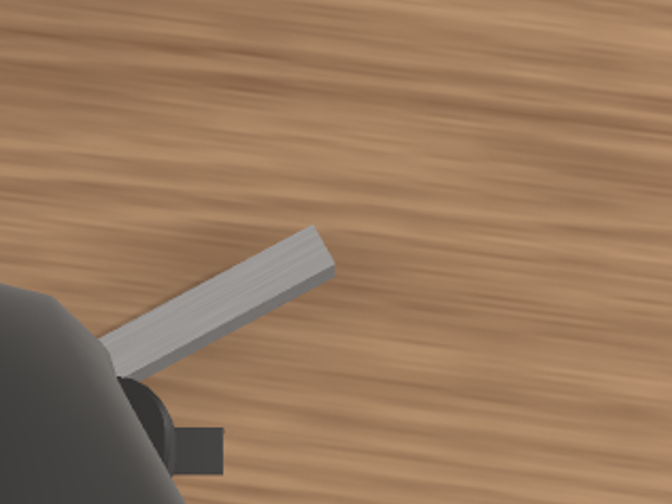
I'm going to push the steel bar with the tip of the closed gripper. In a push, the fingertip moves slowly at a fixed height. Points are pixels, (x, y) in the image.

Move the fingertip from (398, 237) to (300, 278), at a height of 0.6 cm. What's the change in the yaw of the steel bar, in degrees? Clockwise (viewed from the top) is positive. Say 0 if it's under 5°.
0
